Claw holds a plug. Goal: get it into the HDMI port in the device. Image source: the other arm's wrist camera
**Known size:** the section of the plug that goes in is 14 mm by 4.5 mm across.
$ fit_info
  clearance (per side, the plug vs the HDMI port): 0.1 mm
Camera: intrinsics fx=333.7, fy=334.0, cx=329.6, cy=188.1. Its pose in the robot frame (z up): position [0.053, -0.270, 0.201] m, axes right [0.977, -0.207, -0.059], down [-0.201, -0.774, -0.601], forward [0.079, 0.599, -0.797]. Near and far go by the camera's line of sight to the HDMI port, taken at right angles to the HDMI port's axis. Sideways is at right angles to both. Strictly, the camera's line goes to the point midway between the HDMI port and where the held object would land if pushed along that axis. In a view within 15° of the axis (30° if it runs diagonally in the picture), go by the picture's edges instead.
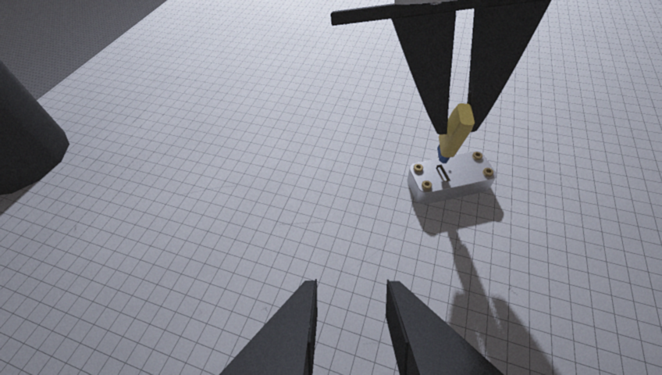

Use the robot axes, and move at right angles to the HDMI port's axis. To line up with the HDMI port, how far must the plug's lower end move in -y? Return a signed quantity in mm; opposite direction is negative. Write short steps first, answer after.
Move right ≈ 4.1 mm, along [0.81, -0.58, 0.00]
Move away from the camera ≈ -6.1 mm, along [0.58, 0.81, 0.00]
y: 4.1 × -0.58 + -6.1 × 0.81 = -7.3 mm
Answer: 7.3
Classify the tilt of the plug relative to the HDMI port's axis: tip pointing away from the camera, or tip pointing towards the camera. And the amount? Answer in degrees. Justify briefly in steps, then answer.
If it were straight, the plug would be seen about 44° from end-on
It's seen about 40° from end-on
Its top leans 44 - 40 = 4° towards the camera, so its tip points away from the camera
Answer: 4° away
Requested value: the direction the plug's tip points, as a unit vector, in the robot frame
[-0.08, 0.16, -0.98]
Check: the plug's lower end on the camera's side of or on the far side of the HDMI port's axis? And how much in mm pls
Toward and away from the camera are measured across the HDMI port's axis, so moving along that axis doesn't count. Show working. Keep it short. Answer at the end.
Tip at (441, 154), HDMI port at (442, 173)
Gap along the axis ≈ 10.1 mm
Pushed straight in, it lands at (438, 164)
Its miss has a component of 6.9 px away from the camera
Scale that way ≈ 1.13 px/mm
Offset = 6.9 / 1.13 = 6.1 mm
Answer: 6.1 mm to the far side
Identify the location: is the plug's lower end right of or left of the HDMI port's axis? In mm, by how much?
4.1 mm left
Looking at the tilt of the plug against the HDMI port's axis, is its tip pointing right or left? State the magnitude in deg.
9° left
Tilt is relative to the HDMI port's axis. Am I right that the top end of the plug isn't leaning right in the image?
No
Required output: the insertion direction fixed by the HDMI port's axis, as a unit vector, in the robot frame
[0.00, 0.00, -1.00]
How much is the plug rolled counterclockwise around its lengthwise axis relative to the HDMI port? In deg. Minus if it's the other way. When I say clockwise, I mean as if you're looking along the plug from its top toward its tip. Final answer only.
-14
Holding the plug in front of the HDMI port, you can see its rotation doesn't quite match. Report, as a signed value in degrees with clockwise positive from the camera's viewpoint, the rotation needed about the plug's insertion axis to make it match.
-14 degrees
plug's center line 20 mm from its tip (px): (452, 135)
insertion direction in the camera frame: [0.06, 0.60, 0.80]
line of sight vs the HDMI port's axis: 42°
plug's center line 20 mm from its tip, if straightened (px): (448, 131)
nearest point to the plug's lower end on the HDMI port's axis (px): (445, 162)
